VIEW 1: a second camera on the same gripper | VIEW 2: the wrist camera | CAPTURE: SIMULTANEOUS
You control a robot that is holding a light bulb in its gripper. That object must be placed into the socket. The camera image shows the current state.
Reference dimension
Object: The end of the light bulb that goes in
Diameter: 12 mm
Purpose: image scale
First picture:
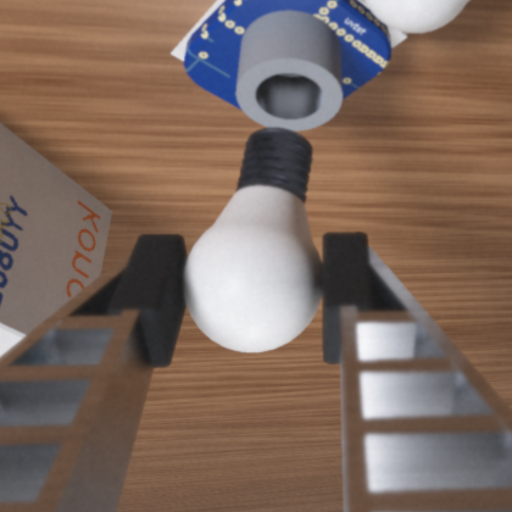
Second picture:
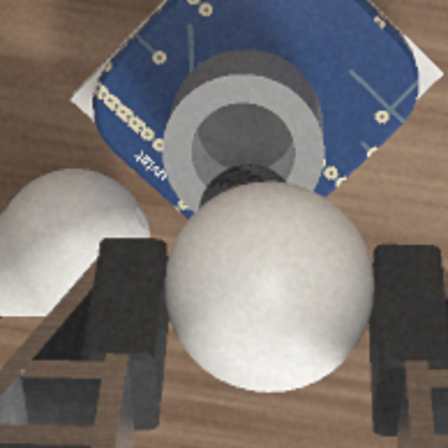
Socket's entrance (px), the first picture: (289, 97)
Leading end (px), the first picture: (280, 146)
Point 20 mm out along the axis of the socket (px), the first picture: (286, 182)
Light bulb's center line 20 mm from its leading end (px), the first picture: (260, 249)
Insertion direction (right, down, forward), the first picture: [-0.03, -0.82, 0.57]
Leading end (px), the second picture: (247, 211)
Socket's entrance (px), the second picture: (243, 152)
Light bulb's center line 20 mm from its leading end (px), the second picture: (264, 268)
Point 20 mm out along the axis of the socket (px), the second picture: (237, 207)
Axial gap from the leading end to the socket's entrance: 0.014 m
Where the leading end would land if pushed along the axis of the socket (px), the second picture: (250, 172)
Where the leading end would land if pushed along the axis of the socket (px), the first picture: (283, 87)
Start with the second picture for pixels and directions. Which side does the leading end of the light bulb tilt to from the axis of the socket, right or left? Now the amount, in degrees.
Left, 6.5°
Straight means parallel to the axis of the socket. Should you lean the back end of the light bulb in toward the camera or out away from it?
away
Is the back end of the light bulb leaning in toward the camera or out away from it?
toward
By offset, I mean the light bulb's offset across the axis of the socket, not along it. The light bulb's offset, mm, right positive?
1 mm
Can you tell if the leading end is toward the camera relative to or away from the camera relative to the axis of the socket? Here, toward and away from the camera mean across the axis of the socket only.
Away
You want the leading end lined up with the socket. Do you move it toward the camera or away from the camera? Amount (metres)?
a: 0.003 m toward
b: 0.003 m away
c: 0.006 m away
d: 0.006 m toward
a
